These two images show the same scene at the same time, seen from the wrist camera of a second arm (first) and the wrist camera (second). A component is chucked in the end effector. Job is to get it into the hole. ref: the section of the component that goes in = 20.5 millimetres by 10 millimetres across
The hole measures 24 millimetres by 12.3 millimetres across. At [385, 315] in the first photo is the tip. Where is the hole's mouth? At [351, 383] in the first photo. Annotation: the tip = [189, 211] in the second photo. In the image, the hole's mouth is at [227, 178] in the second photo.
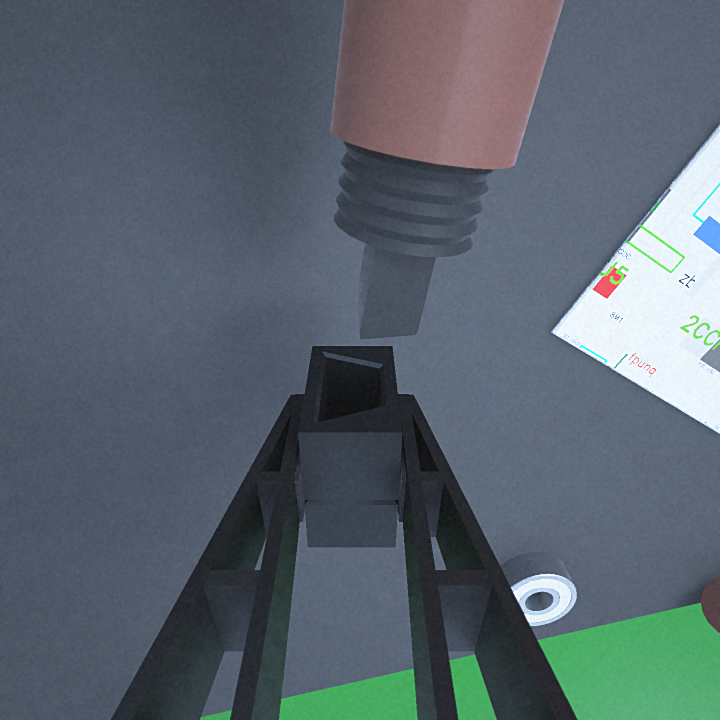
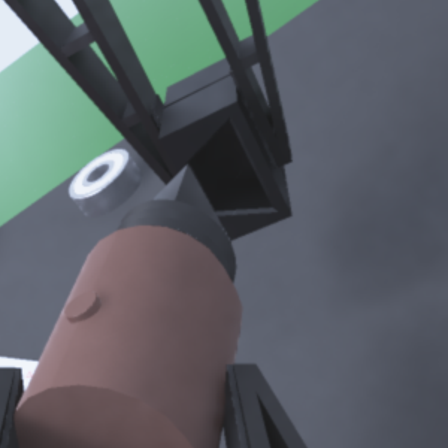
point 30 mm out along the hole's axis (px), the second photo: [228, 248]
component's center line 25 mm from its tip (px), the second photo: [166, 284]
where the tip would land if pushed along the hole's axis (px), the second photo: [192, 172]
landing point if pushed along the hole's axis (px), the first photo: [383, 397]
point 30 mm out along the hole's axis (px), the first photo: [349, 242]

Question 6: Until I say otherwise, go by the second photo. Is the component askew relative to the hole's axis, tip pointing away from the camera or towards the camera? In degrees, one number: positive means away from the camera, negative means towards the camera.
-3

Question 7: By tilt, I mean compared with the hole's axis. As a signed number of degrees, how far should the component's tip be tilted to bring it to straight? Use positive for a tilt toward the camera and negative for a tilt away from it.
-3°

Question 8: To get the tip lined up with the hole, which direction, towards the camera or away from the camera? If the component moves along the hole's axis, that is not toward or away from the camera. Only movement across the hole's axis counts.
away
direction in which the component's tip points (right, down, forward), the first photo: [-0.15, 0.84, 0.53]

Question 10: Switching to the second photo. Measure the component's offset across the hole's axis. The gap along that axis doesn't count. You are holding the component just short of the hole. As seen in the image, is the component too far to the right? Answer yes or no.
No
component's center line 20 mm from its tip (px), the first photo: [408, 203]
